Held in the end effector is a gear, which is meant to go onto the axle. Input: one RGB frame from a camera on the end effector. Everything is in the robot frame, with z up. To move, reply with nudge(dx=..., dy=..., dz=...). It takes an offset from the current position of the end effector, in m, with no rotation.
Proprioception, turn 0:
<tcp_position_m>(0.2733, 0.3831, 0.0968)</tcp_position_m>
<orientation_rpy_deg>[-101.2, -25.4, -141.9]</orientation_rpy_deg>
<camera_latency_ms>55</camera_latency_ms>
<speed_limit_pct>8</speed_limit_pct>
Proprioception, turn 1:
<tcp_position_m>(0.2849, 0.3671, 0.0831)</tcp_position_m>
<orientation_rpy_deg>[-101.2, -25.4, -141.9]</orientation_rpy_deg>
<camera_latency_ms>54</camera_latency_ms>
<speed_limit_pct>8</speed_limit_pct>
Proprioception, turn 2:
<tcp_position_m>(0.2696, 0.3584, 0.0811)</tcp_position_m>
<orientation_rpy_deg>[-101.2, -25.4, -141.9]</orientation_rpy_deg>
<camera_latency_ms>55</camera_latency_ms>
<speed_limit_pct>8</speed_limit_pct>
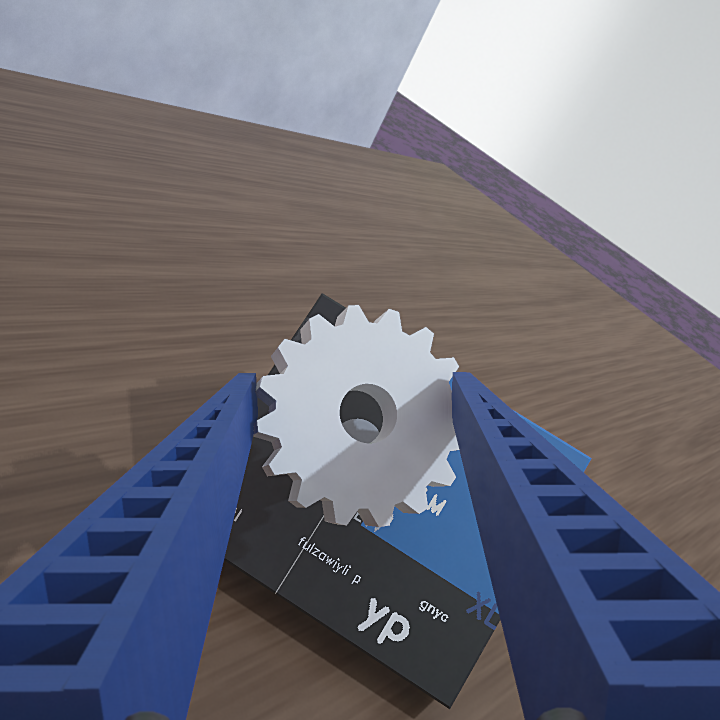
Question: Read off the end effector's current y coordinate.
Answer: 0.3584
